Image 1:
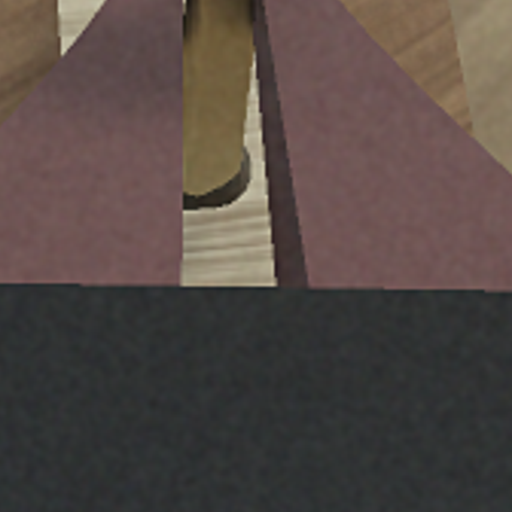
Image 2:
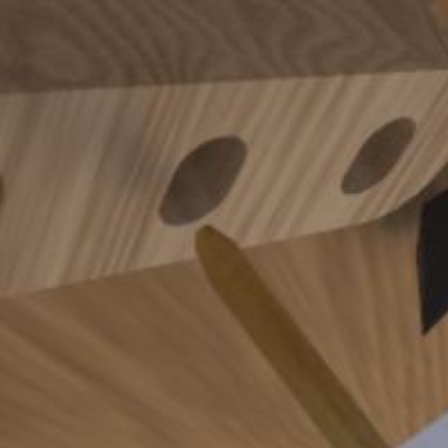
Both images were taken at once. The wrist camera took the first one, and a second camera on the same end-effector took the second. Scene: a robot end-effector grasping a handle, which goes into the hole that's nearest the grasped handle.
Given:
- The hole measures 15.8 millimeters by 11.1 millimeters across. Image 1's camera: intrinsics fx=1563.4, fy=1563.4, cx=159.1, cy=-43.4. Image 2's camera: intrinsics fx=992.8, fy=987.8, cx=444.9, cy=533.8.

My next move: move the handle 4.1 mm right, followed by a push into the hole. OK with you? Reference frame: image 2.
No. Roll the handle 21 degrees clockwise, as seen from its rear end. Then make that move, and guide it straight in.
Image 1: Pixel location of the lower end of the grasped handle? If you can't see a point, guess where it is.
(208, 182)
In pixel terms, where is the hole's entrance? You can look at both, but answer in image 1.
(192, 169)
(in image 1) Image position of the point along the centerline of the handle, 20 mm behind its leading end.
(211, 124)
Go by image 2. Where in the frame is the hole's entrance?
(202, 182)
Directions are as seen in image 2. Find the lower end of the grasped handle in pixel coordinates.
(202, 237)
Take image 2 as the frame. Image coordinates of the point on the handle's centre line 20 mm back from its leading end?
(296, 362)
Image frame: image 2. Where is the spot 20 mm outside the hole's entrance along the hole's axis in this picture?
(291, 304)
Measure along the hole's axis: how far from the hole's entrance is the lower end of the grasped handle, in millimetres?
7.0 mm
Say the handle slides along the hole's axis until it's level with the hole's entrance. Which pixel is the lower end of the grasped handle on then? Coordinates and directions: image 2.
(171, 194)
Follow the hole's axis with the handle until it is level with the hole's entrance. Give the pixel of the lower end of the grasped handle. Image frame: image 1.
(206, 199)
